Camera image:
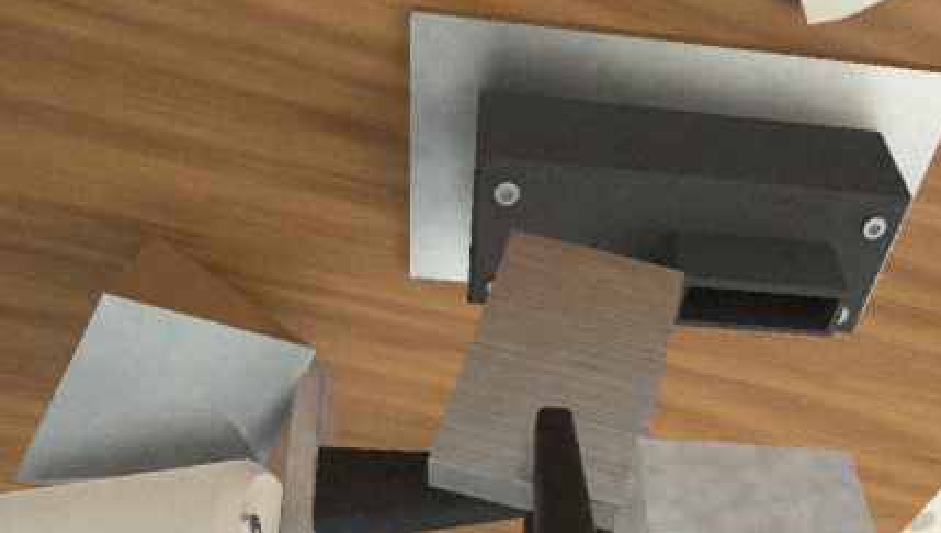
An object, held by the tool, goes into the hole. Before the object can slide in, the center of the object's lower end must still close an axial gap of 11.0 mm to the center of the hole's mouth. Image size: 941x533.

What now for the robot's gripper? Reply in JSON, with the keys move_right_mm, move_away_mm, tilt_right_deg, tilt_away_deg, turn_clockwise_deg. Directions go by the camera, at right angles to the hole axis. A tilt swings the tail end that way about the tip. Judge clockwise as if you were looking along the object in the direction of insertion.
{"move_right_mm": 24.2, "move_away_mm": 24.4, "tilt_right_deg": 16, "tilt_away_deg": -4, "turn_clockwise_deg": 0}

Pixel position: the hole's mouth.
[758, 309]

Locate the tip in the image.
[595, 265]

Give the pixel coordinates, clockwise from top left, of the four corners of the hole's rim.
[687, 285], [840, 298], [826, 331], [678, 319]

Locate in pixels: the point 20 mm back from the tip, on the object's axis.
[566, 366]

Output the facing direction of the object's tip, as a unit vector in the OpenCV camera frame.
[0.21, -0.82, 0.53]

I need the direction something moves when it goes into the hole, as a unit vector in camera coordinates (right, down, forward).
[-0.05, -0.76, 0.65]

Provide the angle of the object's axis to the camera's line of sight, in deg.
45

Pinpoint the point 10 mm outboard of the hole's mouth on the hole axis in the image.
[769, 347]

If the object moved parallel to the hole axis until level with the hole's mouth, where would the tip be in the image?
[592, 222]
